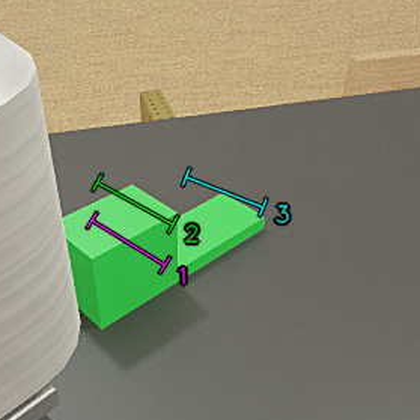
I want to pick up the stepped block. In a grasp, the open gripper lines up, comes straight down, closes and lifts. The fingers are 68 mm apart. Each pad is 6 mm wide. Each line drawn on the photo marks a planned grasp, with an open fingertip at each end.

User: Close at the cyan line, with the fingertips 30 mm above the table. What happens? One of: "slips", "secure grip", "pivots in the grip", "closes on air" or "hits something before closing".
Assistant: closes on air
